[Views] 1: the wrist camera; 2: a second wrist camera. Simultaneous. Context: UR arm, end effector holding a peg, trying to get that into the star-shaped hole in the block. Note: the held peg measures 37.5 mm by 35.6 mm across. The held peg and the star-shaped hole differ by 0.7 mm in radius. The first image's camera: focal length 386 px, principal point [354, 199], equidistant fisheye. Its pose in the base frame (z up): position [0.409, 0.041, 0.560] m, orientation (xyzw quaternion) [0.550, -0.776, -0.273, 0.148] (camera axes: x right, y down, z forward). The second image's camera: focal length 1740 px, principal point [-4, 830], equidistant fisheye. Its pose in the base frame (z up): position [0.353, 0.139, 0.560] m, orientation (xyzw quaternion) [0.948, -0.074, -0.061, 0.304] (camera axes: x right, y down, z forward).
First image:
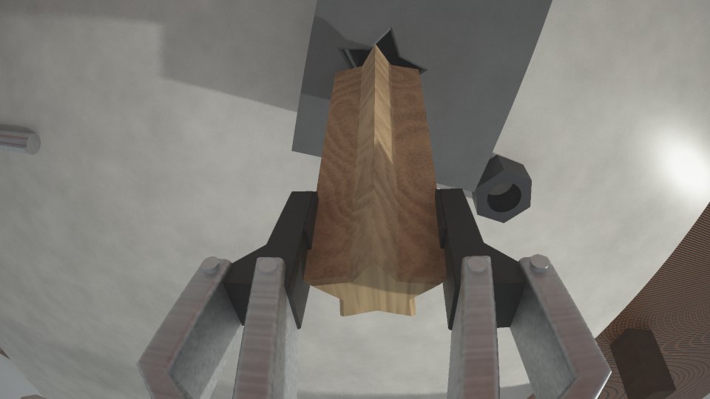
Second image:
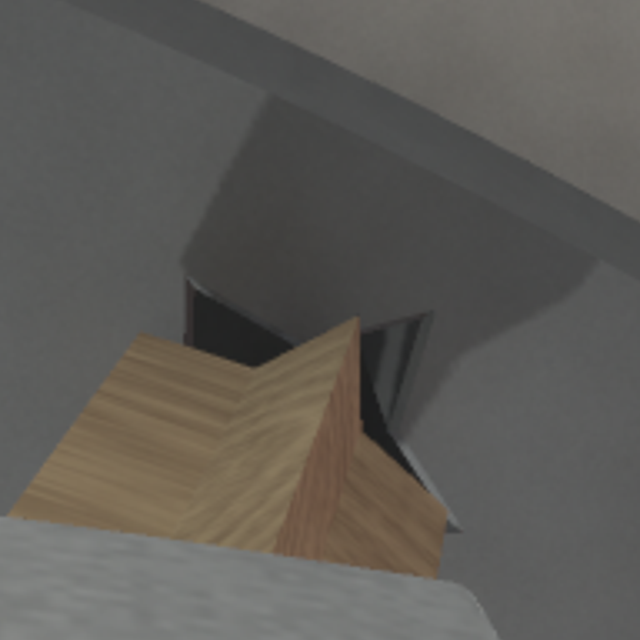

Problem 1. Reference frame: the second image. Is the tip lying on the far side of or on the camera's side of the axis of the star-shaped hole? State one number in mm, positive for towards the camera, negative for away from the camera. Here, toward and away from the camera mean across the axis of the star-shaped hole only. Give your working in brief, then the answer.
The second image: tip at [270, 460], star-shaped hole at [285, 449]
The first image: tip at [377, 80], star-shaped hole at [379, 72]
Let g be the gap along the axis, d the offset away from the second image's camera, and s the offset to the right in the second image
s ≈ -1.9 mm
In the second image it looks 0.8 mm out along the axis: 0.4 g + 0.92 d + 0.01 s = 0.8
In the first image it looks 4.0 mm out along the axis: 0.29 g - 0.41 d - 0.87 s = 4.0
Solving: g = 5.8 mm, d = -1.6 mm
Answer: 1.6
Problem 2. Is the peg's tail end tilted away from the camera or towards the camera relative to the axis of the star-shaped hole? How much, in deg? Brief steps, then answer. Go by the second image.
Tip at [270, 460]
20 mm back along its center line: [238, 535]
If it were straight, that would be at [284, 543]
The difference has a component of 12.5 px towards the camera
At about 9.2 px/mm, that's 12.5 / 9.2 = 1.4 mm
Its tail end leans asin(1.4 / 20) = 4° that way, so its tip points away from the camera
Answer: towards, 4°
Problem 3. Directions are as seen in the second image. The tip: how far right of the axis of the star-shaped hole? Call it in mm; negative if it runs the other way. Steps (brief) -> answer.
Tip at [270, 460], star-shaped hole at [285, 449]
Gap along the axis ≈ 6.0 mm
Pushed straight in, it lands at [266, 438]
Its miss has a component of 16.7 px left
Scale that way ≈ 9.02 px/mm
Offset = 16.7 / 9.02 = 1.9 mm
Answer: -1.9
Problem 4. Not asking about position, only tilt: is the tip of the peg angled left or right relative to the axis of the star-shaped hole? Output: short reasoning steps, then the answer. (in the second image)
Tip at [270, 460]
20 mm back along its center line: [238, 535]
If it were straight, that would be at [284, 543]
The difference has a component of 43.3 px left
At about 10.26 px/mm, that's 43.3 / 10.26 = 4.2 mm
Its tail end leans asin(4.2 / 20) = 12° that way, so its tip points right
Answer: right
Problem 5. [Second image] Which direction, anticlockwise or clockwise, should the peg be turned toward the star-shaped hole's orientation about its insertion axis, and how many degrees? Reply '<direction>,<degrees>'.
clockwise,16
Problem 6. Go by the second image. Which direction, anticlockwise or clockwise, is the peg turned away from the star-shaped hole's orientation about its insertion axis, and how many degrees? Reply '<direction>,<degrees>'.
anticlockwise,16
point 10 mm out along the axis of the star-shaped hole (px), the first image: [379, 78]
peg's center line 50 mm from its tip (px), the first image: [377, 151]
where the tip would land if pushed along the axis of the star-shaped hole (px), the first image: [377, 76]
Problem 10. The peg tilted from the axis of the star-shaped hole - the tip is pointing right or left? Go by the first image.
left
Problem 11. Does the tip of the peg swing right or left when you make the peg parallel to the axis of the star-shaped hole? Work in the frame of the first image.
right
